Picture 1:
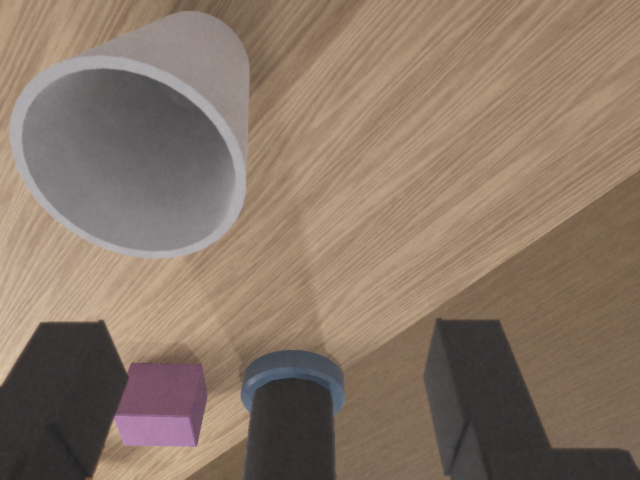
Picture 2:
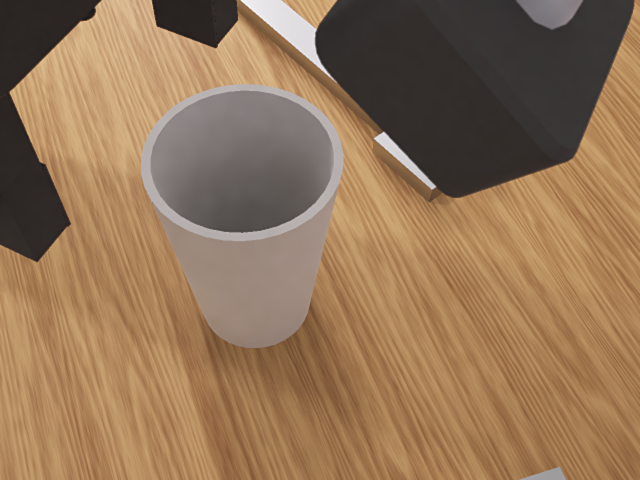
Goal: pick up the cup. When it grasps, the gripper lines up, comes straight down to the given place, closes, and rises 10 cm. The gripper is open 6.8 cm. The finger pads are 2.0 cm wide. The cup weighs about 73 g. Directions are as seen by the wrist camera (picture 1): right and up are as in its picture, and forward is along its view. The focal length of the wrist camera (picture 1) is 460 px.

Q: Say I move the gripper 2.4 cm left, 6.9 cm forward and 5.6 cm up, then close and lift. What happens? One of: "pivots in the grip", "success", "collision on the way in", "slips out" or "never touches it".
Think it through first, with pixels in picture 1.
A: Open fingertips: [134, 152] and [319, 151]
Their height above the table: 9.0 cm
Way in: clear.
The fingers overlap it by 1.9 cm from their tips.
Width at the pads: 0.6 cm
Once gripped, the pads press on it about 10° from head-on.
Weight: about 73 g
Center of mass: [173, 106], 3.4 cm horizontally from the middle of where it's gripped
The pads can hold that.
Answer: success

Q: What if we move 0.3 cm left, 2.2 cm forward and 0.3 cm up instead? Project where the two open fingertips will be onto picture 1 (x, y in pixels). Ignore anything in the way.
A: [143, 318] and [398, 317]

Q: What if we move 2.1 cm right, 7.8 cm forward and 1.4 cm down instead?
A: [260, 339] and [435, 338]

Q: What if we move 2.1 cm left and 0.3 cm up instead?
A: [23, 336] and [334, 334]

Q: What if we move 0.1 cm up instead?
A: [116, 344] and [427, 343]

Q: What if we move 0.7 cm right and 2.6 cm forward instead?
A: [184, 327] and [430, 325]

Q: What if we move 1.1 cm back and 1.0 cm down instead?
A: [93, 416] and [441, 414]
